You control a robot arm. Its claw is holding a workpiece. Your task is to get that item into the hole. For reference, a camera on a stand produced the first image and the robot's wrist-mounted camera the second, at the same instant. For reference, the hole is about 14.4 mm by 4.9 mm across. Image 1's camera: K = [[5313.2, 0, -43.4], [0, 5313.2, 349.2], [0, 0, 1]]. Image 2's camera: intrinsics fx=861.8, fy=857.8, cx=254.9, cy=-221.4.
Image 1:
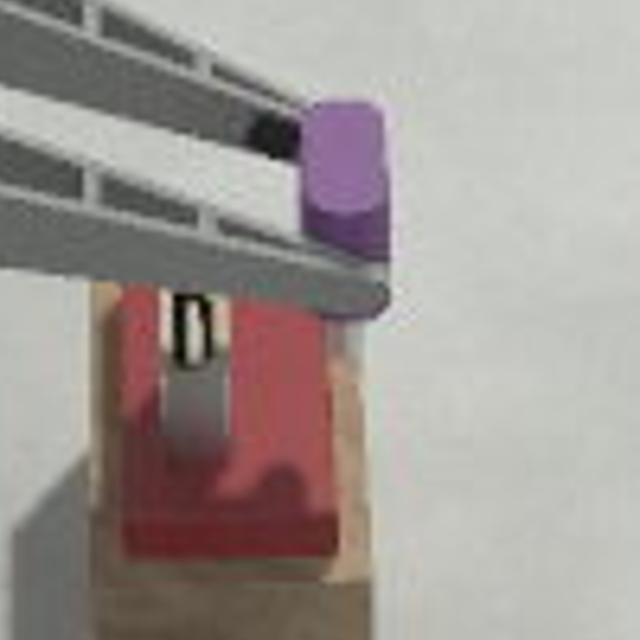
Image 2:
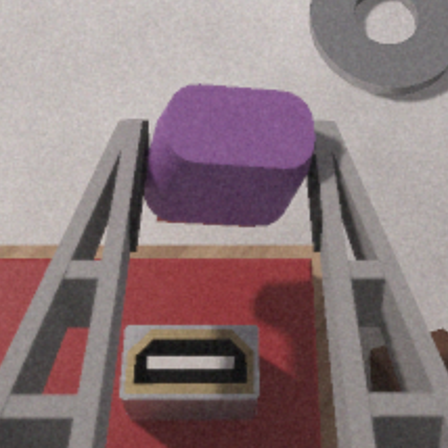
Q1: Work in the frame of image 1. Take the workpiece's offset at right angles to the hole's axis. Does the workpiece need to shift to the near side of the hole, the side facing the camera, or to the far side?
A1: far
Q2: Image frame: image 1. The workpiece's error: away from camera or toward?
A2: Toward the camera.
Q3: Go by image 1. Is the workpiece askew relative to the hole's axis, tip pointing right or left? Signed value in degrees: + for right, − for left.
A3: -1
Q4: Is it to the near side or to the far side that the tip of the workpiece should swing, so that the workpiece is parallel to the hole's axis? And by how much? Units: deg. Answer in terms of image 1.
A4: Near side, 9°
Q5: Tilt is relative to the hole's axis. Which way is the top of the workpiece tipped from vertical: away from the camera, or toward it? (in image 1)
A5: toward
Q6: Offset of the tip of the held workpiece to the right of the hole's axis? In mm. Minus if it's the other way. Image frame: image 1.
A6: 18
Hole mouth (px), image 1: (194,328)
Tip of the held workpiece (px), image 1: (344,315)
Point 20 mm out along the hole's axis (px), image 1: (189,196)
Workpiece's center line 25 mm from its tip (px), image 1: (344,171)
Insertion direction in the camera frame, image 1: [0.06, 0.77, 0.63]
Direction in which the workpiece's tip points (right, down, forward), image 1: [0.05, 0.66, 0.75]
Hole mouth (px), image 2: (190,361)
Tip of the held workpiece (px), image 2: (205,208)
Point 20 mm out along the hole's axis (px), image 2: (186,320)
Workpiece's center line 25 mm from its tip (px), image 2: (237,134)
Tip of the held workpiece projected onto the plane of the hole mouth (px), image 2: (206,214)
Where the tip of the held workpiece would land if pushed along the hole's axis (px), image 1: (344,331)
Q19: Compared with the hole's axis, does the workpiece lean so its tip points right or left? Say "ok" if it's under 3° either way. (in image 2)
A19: Left
